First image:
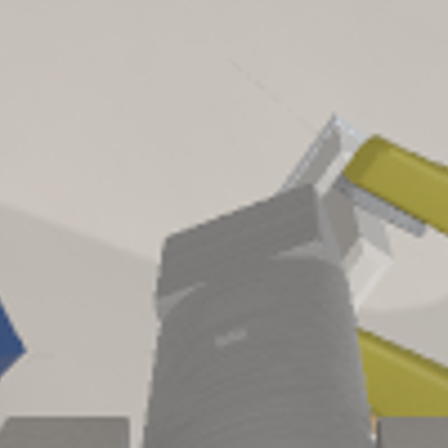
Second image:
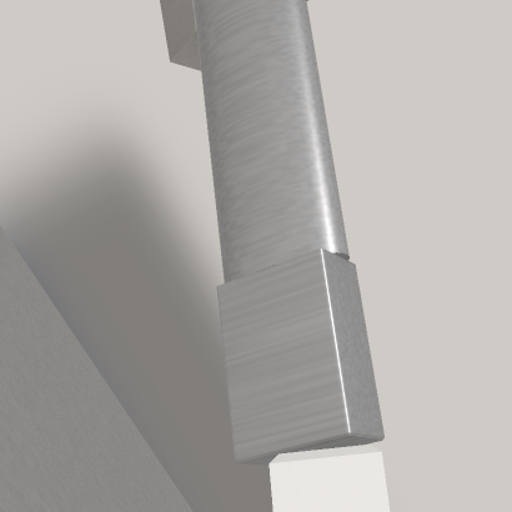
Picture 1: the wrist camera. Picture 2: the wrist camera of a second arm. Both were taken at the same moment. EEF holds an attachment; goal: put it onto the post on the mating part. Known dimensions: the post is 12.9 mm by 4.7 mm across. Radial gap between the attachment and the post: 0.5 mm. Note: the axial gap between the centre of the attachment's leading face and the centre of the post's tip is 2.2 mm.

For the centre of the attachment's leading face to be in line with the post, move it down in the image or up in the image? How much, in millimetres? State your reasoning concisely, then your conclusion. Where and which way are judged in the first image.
Leading end at [253, 249], post at [343, 296]
Gap along the axis ≈ 2.2 mm
Pushed straight on, it lands at [253, 245]
Its miss has a component of 51.3 px up in the image
Scale that way ≈ 8.7 px/mm
Offset = 51.3 / 8.7 = 5.9 mm
Answer: 5.9 mm down

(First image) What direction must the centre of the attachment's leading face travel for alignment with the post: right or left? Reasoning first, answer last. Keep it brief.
Leading end at [253, 249], post at [343, 296]
Gap along the axis ≈ 2.2 mm
Pushed straight on, it lands at [253, 245]
Its miss has a component of 91.1 px left
Scale that way ≈ 8.87 px/mm
Offset = 91.1 / 8.87 = 10.3 mm
Answer: right

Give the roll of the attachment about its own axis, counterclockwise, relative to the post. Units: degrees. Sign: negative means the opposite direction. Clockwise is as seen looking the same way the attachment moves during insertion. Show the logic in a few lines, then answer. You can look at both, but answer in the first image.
Across its leading end, its midline runs from [178, 277] to [328, 221]
Matched to the post, that would run from [207, 312] to [300, 184]
So it's rolled about 34° clockwise
Answer: -34

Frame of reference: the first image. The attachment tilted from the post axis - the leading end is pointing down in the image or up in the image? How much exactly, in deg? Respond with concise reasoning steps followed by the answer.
Leading end at [253, 249]
50 mm back along its center line: [253, 398]
If it were straight, that would be at [250, 374]
The difference has a component of 24.2 px down in the image
At about 10.97 px/mm, that's 24.2 / 10.97 = 2.2 mm
Its back end leans asin(2.2 / 50) = 3° that way, so its leading end points up in the image
Answer: 3° up
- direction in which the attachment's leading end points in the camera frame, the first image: [0.00, -0.38, 0.92]
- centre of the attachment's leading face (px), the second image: [310, 451]
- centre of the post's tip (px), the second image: [323, 451]
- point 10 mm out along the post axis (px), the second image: [314, 368]
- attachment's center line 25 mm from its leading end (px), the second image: [285, 274]
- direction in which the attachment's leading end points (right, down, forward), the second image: [0.14, 0.93, -0.35]
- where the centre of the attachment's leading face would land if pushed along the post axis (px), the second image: [311, 468]
